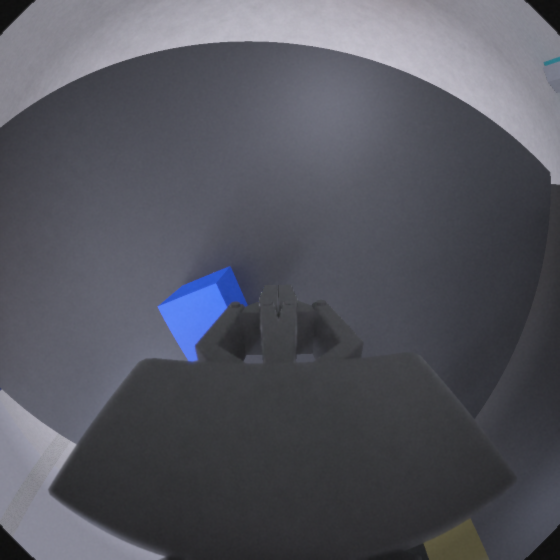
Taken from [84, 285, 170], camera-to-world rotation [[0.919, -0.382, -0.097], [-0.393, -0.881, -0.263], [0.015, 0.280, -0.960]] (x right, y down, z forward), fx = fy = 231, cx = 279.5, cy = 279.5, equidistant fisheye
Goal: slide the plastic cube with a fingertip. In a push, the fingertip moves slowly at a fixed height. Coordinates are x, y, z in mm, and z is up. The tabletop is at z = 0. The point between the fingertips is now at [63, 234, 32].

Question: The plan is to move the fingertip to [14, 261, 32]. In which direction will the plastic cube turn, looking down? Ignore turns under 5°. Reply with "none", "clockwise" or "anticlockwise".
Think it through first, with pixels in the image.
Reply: The push goes from [278, 302] to [194, 295].
In the image, it goes mostly left.
The center of mass is at [209, 312]. Projected to the push's height, it's at [205, 318].
The push's line passes above the center of mass.
Pushing left, above the center of mass, turns it counterclockwise.
Answer: anticlockwise

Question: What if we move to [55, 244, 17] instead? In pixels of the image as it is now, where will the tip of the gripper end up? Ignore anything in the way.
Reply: [261, 286]

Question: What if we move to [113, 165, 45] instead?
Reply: [380, 363]

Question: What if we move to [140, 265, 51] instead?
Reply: [386, 212]

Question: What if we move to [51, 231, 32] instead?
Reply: [263, 313]

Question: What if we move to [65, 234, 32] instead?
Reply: [281, 301]

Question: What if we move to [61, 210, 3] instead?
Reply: [287, 315]
